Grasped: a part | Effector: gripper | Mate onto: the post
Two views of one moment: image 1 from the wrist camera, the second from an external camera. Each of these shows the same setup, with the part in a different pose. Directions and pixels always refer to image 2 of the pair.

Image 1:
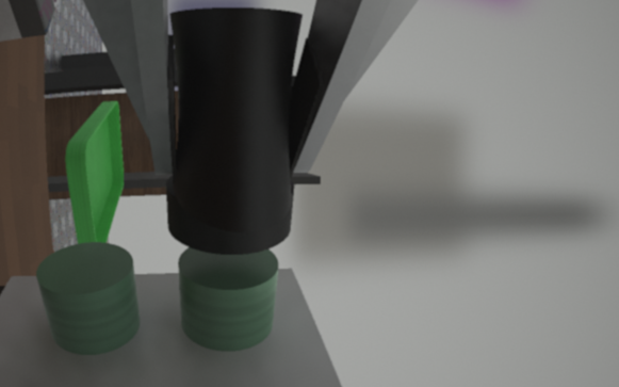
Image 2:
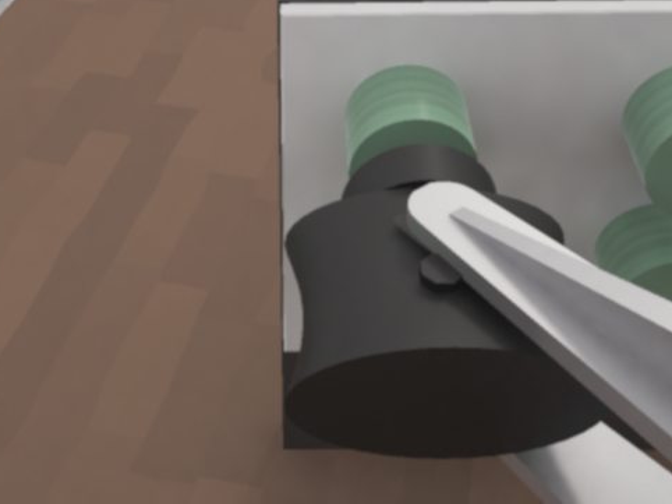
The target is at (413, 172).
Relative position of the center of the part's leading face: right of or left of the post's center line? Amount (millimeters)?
0.0 mm

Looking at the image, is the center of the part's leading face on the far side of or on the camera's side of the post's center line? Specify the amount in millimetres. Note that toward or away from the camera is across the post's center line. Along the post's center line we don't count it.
0.0 mm

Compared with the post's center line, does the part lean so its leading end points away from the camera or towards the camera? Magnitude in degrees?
0°
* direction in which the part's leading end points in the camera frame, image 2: [0.02, -0.61, 0.79]
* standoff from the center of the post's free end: 9.9 mm

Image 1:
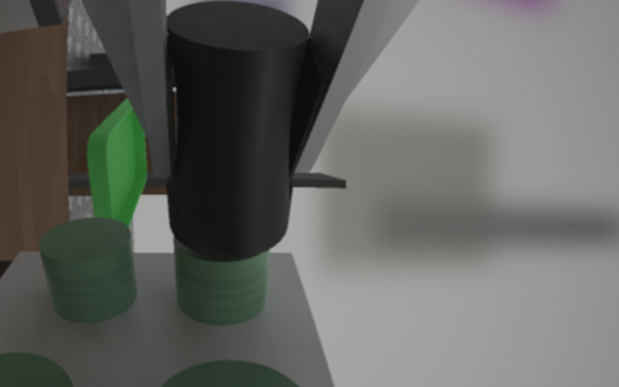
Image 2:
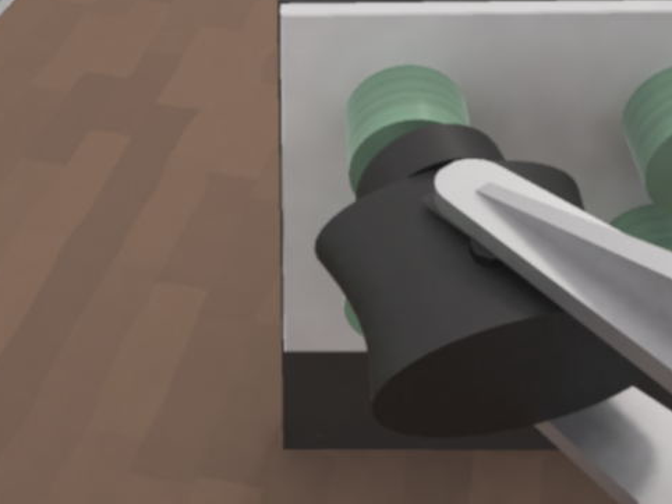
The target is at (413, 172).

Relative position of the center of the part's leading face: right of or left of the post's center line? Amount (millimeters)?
2.6 mm right

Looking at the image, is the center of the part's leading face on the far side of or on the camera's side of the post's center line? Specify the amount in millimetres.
1.0 mm to the camera's side
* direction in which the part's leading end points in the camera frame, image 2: [-0.19, -0.60, 0.78]
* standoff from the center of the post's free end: 6.1 mm

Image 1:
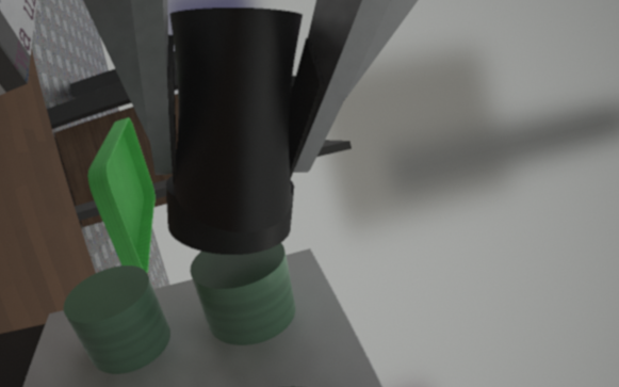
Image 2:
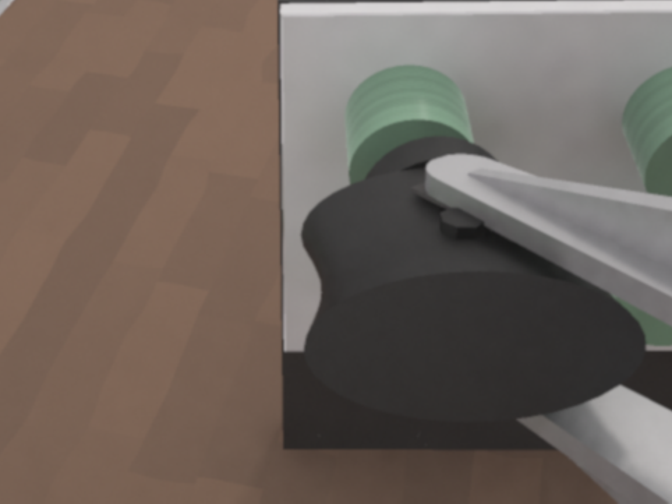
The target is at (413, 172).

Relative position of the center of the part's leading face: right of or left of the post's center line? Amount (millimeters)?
2.9 mm right

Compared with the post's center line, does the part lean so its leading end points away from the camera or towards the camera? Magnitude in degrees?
14° away
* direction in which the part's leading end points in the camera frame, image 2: [0.03, -0.39, 0.92]
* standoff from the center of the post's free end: 11.3 mm

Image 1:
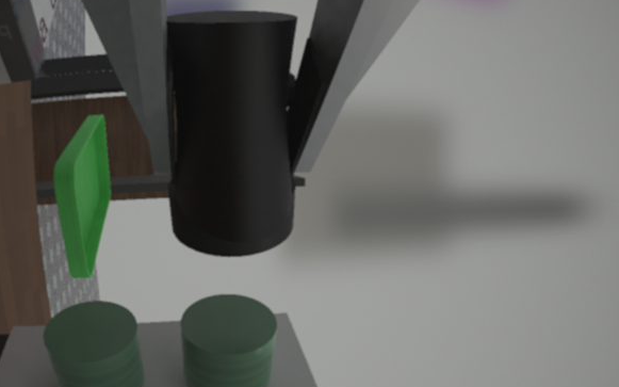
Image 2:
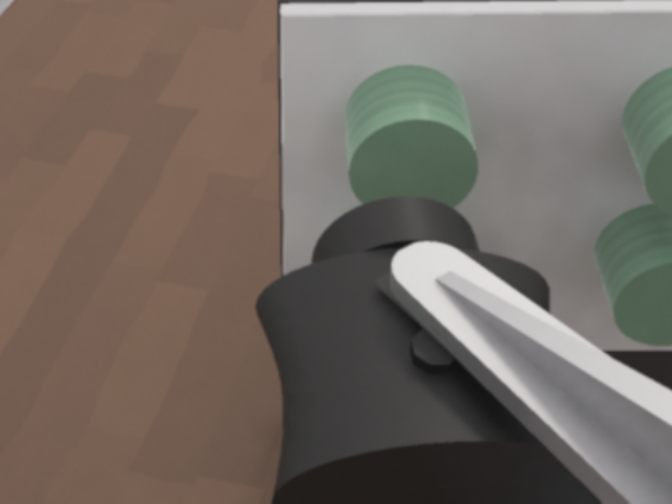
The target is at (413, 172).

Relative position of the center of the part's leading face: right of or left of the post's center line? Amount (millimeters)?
5.4 mm left

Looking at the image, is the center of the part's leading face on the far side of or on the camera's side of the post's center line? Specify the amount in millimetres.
2.1 mm to the camera's side

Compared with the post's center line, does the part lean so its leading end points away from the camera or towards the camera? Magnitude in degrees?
4° towards
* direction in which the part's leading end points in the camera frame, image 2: [-0.06, -0.65, 0.76]
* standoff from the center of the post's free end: 25.1 mm

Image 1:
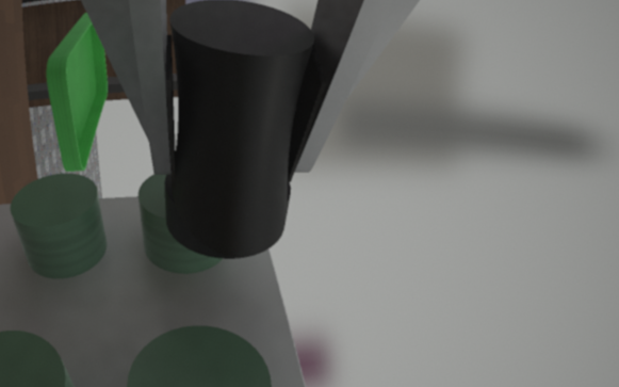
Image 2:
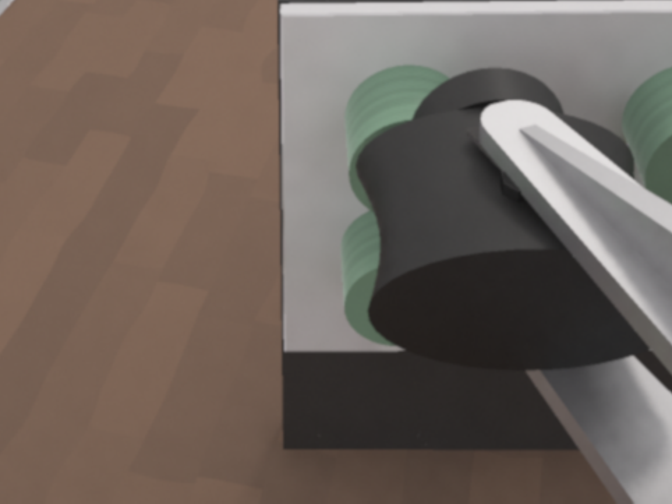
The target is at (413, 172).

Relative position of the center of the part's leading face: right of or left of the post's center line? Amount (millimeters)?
14.6 mm right

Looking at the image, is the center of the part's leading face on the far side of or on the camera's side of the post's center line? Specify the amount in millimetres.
6.3 mm to the camera's side

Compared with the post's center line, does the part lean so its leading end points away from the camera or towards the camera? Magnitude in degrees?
1° away
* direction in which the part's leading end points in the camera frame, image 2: [0.02, -0.60, 0.80]
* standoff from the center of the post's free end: 0.4 mm
